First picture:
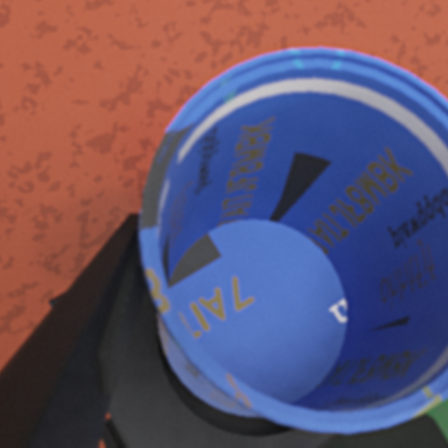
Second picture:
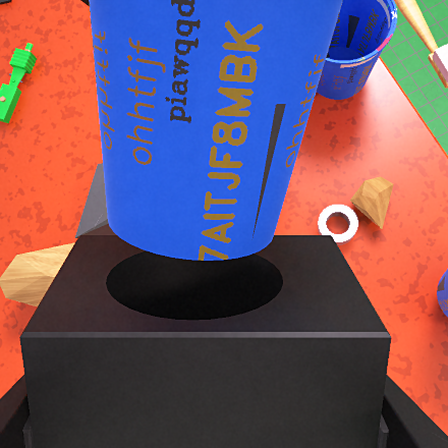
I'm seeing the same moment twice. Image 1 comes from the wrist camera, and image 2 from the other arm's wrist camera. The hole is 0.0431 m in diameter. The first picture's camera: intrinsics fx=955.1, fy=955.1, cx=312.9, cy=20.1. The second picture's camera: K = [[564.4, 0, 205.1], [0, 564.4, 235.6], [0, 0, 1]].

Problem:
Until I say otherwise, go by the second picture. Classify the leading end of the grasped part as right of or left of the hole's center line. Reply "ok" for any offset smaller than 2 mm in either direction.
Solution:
ok
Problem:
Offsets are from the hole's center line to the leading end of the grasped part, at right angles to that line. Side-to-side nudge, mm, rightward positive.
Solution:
0.6 mm
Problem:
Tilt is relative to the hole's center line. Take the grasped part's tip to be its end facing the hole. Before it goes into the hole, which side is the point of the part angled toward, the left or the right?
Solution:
It's angled toward the left.
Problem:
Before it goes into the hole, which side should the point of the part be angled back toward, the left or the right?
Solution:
It should be angled back toward the right.
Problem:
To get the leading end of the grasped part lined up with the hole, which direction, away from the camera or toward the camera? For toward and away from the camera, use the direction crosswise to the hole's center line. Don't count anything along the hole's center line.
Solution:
toward
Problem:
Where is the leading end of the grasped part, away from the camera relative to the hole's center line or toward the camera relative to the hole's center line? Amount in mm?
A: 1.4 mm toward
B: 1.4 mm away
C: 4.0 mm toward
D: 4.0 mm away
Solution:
B
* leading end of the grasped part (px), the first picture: [256, 311]
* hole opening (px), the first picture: [258, 328]
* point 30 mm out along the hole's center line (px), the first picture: [267, 298]
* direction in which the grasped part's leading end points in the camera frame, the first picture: [-0.23, 0.46, 0.86]
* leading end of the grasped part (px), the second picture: [191, 221]
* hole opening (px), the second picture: [194, 276]
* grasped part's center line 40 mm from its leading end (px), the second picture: [209, 47]
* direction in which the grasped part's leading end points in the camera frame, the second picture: [-0.10, 0.90, 0.42]
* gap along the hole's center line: 13.8 mm
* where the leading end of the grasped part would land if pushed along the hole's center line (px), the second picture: [192, 274]
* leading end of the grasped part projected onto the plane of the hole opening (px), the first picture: [252, 324]
